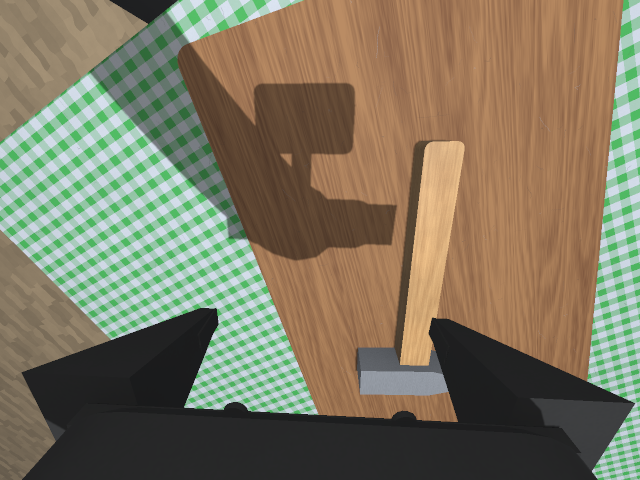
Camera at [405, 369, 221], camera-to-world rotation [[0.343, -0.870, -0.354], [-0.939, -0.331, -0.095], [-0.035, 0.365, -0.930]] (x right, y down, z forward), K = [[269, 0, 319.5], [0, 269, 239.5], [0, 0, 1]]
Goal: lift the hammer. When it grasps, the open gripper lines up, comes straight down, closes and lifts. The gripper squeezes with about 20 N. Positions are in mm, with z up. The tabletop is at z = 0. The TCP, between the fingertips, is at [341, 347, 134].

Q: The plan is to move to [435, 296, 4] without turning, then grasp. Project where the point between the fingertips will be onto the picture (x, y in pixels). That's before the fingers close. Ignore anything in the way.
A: [437, 129]

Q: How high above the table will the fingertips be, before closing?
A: 4 mm

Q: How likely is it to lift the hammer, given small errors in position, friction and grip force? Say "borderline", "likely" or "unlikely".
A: unlikely
